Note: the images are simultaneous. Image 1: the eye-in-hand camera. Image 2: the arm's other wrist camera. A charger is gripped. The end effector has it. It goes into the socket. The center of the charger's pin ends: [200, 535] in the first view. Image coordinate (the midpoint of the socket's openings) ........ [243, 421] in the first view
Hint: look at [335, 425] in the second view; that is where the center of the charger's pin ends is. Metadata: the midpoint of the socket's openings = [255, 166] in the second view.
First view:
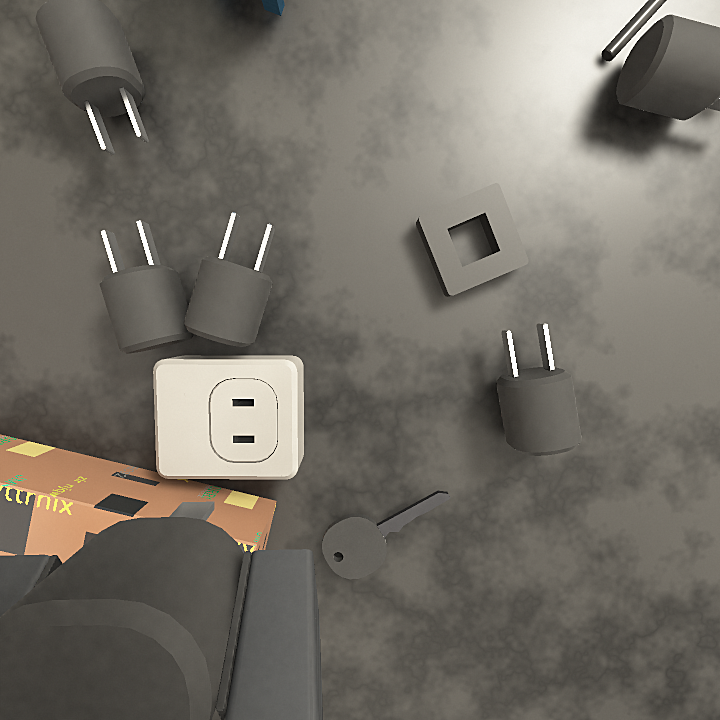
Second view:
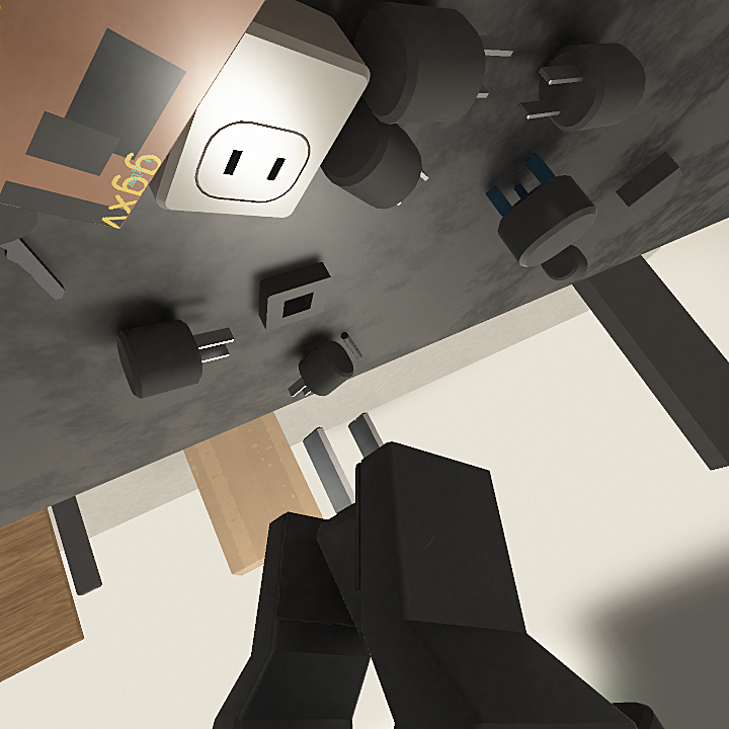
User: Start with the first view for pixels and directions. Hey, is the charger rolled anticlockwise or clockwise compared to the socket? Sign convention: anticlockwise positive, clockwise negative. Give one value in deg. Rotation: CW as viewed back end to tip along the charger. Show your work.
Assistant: Across its tip, its midline runs from [184, 536] to [216, 535]
Matched to the socket, that would run from [184, 535] to [216, 535]
So it's rolled about 1° anticlockwise
Answer: 1

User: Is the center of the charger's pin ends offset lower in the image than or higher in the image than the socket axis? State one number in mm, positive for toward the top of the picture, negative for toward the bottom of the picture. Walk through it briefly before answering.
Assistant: Tip at [200, 535], socket at [243, 421]
Gap along the axis ≈ 69.5 mm
Pushed straight in, it lands at [267, 444]
Its miss has a component of 23.6 px toward the bottom of the picture
Scale that way ≈ 2.85 px/mm
Offset = 23.6 / 2.85 = 8.3 mm
Answer: -8.3

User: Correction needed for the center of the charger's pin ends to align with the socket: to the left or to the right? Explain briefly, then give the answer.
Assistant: Tip at [200, 535], socket at [243, 421]
Gap along the axis ≈ 69.5 mm
Pushed straight in, it lands at [267, 444]
Its miss has a component of 23.6 px to the right
Scale that way ≈ 2.9 px/mm
Offset = 23.6 / 2.9 = 8.1 mm
Answer: left

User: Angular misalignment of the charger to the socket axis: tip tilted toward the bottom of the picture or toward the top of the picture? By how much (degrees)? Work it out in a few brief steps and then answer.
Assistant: Tip at [200, 535]
30 mm back along its center line: [132, 634]
If it were straight, that would be at [127, 635]
The difference has a component of 1.0 px toward the top of the picture
At about 6.95 px/mm, that's 1.0 / 6.95 = 0.1 mm
Its back end leans asin(0.1 / 30) = 0° that way
Answer: 0°
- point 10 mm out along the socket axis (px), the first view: [235, 427]
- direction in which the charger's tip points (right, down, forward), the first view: [-0.02, -0.08, 1.00]
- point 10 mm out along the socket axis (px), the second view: [270, 194]
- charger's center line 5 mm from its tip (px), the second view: [345, 446]
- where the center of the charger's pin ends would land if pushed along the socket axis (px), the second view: [215, 187]

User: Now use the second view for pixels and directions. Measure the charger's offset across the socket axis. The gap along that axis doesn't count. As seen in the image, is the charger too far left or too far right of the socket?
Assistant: Too far left
